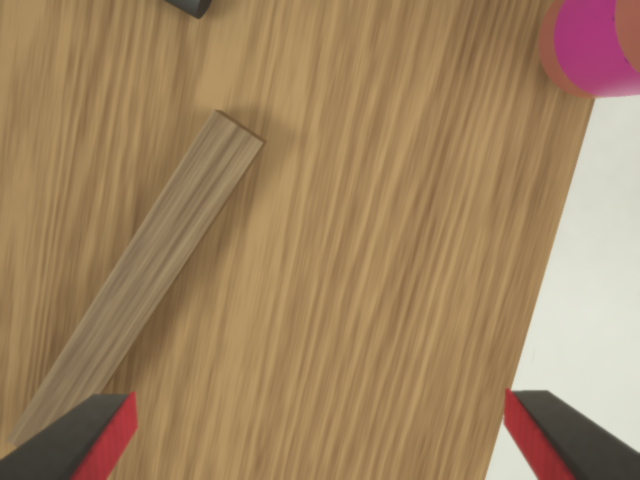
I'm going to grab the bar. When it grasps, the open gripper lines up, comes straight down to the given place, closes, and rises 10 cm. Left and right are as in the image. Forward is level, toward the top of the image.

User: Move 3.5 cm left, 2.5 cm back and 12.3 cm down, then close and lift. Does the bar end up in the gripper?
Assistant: No

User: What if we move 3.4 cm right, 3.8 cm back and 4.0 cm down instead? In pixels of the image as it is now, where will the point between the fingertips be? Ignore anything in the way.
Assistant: (447, 471)

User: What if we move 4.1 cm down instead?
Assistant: (319, 333)

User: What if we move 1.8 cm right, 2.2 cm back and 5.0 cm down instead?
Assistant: (383, 396)
